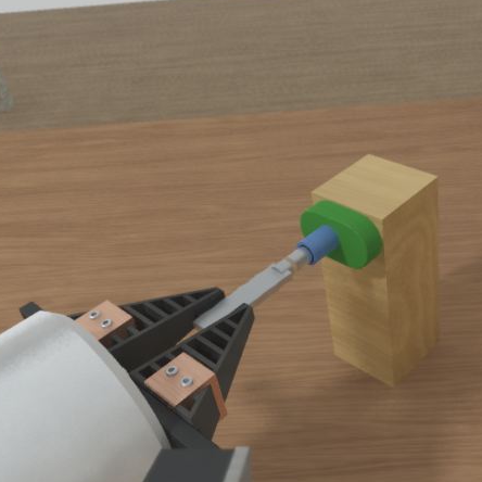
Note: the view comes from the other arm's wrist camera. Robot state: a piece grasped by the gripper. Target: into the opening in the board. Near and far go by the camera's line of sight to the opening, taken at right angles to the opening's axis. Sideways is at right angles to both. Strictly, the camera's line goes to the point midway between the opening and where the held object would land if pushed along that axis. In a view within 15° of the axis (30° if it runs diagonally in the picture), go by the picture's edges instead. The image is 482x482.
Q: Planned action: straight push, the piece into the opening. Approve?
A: Yes. It's lined up and straight, so push it straight in.
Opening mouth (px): [306, 253]
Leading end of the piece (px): [305, 254]
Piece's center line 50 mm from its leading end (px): [218, 318]
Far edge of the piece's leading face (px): [302, 256]
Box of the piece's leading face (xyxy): [299, 246, 312, 261]
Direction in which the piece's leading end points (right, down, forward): [0.64, -0.49, 0.59]
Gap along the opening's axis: 0 mm
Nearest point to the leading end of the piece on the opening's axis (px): [305, 254]
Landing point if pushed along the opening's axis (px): [306, 253]
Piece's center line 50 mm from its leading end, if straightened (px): [218, 318]
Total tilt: 0°
